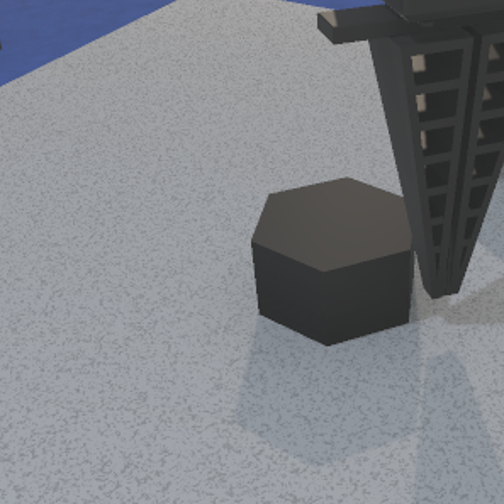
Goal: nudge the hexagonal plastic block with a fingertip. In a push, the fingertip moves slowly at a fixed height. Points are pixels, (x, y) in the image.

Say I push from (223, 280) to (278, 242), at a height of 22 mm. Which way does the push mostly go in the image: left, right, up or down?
right

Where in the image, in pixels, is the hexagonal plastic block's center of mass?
(337, 257)

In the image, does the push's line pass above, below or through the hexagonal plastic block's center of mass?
Above it

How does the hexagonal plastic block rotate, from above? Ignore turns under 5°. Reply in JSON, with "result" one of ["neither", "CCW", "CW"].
{"result": "CW"}
